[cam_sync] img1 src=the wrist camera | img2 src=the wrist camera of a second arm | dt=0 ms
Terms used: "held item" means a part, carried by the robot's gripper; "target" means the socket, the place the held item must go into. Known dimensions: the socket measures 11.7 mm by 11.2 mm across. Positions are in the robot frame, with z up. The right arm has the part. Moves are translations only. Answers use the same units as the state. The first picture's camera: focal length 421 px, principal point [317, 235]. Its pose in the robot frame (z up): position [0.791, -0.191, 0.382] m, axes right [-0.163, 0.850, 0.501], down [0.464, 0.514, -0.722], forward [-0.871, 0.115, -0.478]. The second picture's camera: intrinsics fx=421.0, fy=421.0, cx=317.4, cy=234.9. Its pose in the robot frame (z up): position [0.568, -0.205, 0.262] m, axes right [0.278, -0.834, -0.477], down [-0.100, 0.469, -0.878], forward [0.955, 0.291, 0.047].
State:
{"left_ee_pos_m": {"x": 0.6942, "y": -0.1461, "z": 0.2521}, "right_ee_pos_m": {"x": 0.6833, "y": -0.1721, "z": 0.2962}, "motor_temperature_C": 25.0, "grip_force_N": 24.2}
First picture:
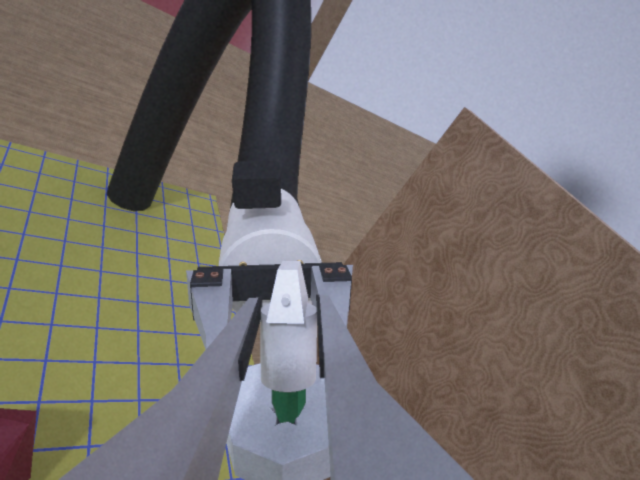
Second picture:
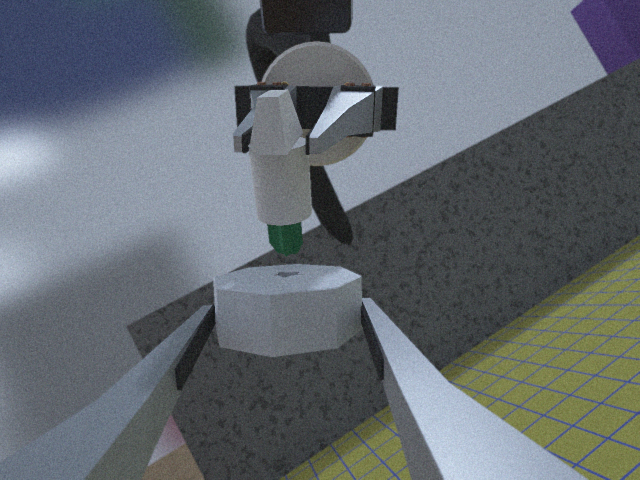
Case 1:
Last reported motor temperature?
25.0 C
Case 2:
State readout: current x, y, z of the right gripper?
{"x": 0.6833, "y": -0.1721, "z": 0.2962}
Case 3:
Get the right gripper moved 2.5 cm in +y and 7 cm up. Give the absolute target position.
{"x": 0.6833, "y": -0.1471, "z": 0.3662}
